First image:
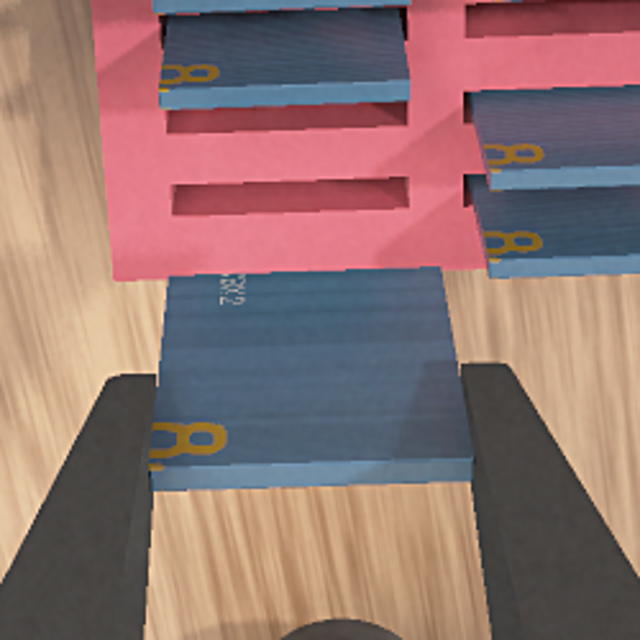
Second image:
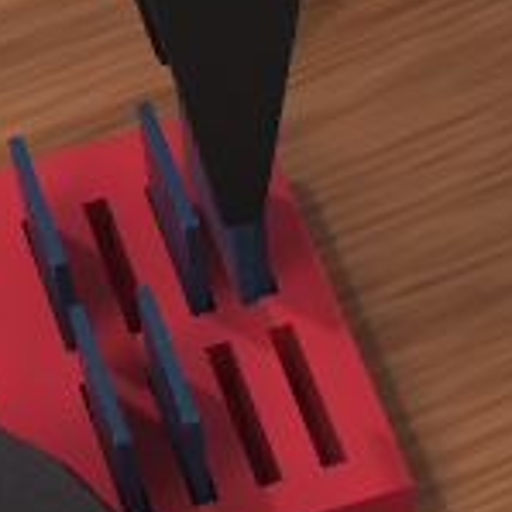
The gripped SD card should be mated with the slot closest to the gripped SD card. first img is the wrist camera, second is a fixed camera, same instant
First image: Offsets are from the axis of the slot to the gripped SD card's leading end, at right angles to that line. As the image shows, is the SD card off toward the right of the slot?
Yes
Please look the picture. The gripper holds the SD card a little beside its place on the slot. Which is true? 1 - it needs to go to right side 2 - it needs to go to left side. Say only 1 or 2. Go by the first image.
2
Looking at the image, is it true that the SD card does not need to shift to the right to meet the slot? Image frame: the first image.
Yes
